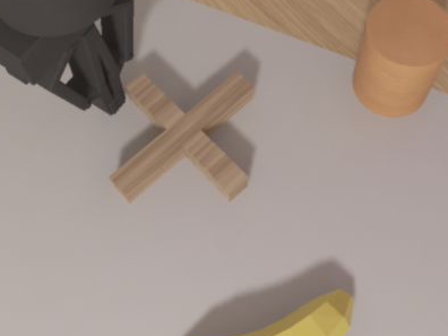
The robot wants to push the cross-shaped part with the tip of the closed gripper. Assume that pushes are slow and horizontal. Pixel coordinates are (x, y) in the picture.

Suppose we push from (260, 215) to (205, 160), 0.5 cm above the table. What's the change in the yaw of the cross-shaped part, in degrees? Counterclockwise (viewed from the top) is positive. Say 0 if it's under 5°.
0
